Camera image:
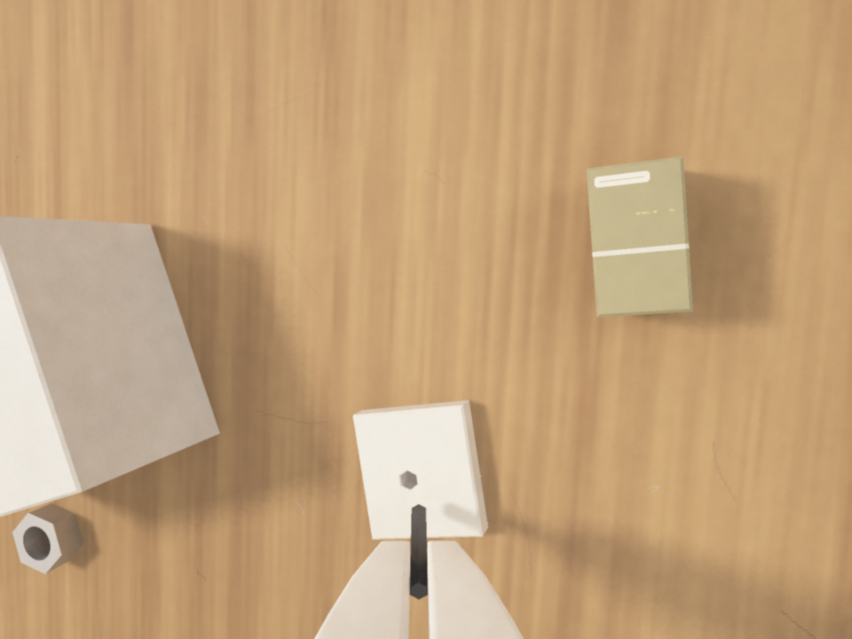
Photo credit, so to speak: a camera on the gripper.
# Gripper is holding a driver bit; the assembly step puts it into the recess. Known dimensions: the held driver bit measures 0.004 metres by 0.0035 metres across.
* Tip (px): (418, 511)
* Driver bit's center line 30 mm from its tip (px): (418, 588)
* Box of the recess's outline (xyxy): [400, 471, 417, 489]
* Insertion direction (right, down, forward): [0.30, -0.09, 0.95]
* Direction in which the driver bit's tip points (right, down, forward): [-0.01, -0.21, 0.98]
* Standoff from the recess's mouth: 6.4 mm
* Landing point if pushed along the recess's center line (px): (427, 501)
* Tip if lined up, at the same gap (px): (399, 489)
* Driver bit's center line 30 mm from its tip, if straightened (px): (368, 567)
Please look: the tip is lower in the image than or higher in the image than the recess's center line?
Lower
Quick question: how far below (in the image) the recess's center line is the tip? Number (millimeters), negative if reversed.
4.7
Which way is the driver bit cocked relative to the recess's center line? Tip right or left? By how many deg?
Left, 18 degrees
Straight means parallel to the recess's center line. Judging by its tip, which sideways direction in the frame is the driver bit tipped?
Left
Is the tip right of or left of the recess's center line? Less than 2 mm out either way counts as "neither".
Right
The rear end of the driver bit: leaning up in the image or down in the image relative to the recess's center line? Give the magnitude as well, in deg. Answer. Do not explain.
Down, 7 degrees
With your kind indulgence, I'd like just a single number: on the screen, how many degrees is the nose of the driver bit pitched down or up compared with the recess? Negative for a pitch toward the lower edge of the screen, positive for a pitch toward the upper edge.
+7°
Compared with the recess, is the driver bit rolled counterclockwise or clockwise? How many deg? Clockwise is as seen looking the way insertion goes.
Clockwise, 10 degrees
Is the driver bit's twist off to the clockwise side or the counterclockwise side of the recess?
clockwise
